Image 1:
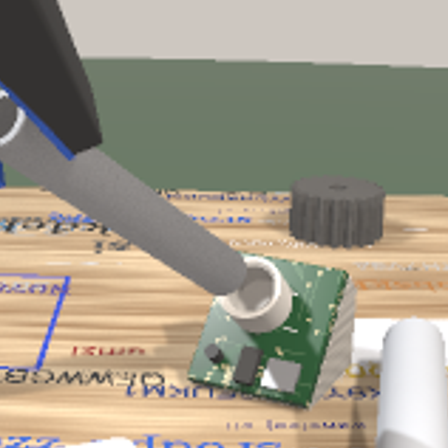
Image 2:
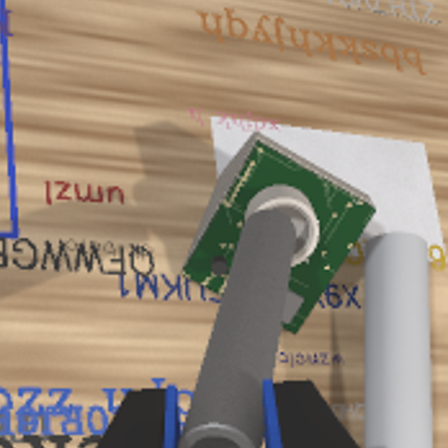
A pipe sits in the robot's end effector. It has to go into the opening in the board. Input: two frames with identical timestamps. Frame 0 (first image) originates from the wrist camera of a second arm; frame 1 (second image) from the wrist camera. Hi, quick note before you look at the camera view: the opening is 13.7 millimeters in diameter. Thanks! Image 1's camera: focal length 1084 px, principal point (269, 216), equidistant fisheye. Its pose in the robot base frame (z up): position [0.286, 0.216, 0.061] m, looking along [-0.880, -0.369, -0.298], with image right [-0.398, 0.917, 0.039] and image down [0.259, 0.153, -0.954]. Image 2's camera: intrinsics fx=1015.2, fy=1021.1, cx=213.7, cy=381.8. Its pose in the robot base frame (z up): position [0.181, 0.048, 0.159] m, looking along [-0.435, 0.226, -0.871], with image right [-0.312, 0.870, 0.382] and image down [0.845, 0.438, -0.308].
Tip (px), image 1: (223, 272)
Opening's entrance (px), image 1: (249, 287)
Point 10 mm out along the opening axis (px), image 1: (238, 273)
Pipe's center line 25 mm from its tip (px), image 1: (180, 243)
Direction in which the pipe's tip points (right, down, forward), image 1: [0.40, 0.34, 0.85]
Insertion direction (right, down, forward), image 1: [0.27, 0.43, 0.86]
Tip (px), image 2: (268, 234)
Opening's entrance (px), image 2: (282, 233)
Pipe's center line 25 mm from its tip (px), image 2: (259, 274)
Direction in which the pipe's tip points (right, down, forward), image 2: [0.13, -0.48, 0.87]
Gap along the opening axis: 8.5 mm
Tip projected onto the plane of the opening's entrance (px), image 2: (266, 224)
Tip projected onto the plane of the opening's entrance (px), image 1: (233, 284)
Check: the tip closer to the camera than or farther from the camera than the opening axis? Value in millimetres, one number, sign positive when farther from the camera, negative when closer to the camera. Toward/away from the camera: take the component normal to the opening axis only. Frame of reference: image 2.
-3.2
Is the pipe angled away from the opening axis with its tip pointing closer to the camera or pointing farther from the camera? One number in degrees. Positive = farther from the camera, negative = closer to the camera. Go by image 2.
-1
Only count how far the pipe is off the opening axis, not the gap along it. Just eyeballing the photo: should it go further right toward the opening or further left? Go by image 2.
It should go further right.
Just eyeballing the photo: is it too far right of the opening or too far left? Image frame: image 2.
It's too far left.
